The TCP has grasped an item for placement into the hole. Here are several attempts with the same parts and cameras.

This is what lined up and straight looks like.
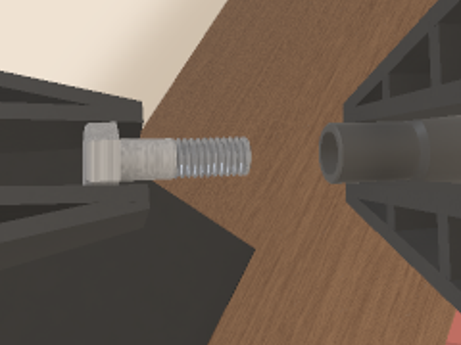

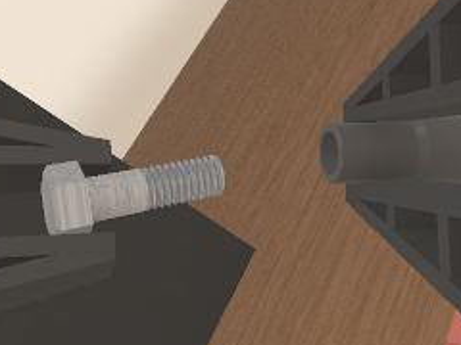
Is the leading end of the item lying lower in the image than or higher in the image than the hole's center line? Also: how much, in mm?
lower, 3.4 mm

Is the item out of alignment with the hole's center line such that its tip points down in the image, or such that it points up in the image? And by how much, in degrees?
up, 8.2°
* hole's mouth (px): x=329, y=153
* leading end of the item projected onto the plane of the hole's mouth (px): x=335, y=169

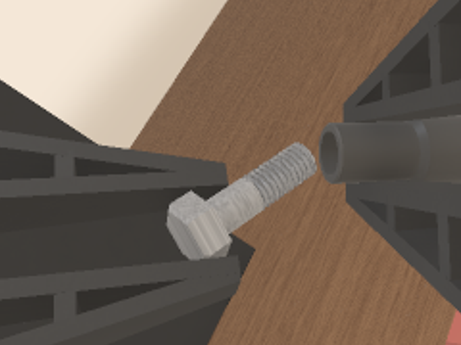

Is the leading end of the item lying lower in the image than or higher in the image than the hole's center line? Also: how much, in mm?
lower, 0.8 mm

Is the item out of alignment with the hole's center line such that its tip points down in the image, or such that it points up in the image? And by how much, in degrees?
up, 28.0°
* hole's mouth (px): x=329, y=153
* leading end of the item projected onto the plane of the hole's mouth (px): x=326, y=157

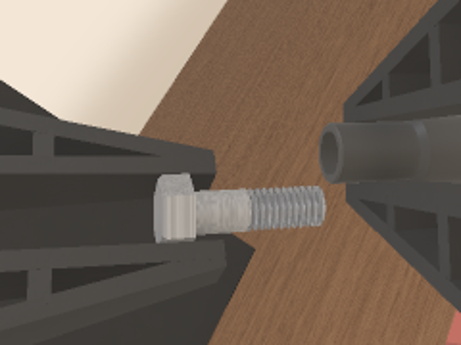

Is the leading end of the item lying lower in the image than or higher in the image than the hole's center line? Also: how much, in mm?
lower, 10.4 mm

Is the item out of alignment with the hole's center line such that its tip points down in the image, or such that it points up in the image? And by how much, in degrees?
down, 0.3°
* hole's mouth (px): x=329, y=153
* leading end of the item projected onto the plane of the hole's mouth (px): x=348, y=203

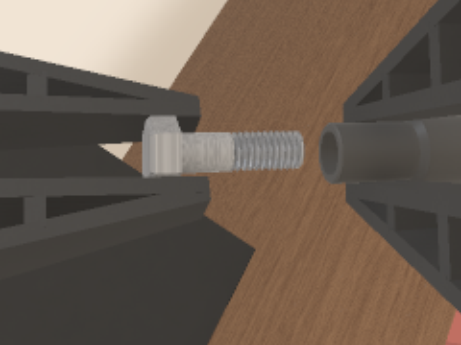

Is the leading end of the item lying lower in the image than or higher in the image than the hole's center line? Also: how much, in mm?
higher, 1.0 mm

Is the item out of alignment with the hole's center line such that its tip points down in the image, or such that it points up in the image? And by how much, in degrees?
0.0°
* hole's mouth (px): x=329, y=153
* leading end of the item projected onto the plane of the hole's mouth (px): x=331, y=148

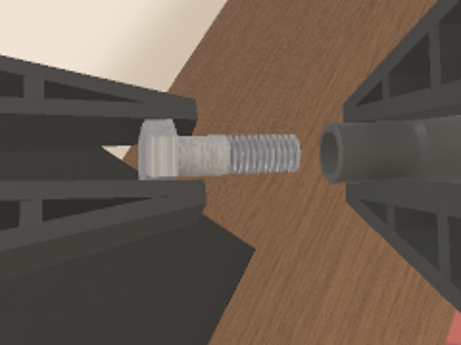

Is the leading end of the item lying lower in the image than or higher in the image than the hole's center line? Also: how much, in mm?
higher, 0.3 mm

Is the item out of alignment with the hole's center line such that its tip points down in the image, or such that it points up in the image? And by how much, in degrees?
down, 0.2°
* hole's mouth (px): x=329, y=153
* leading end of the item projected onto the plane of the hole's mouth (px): x=330, y=151

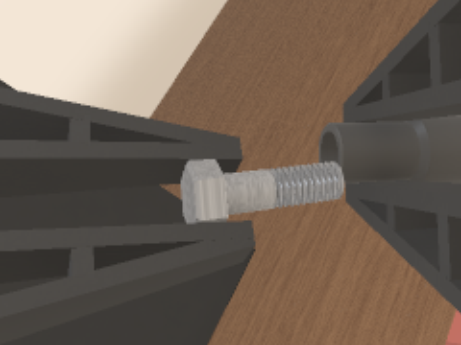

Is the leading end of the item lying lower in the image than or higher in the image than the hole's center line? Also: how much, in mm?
lower, 5.6 mm

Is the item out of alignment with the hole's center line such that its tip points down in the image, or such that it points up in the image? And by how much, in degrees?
up, 4.0°
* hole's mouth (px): x=329, y=153
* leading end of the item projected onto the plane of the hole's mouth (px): x=338, y=180

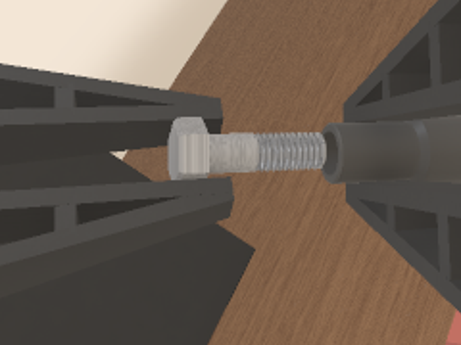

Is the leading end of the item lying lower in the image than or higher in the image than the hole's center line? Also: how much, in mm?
higher, 0.6 mm

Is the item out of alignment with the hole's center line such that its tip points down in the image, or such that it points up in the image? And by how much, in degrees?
down, 0.2°
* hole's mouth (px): x=329, y=153
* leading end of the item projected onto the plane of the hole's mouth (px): x=328, y=150
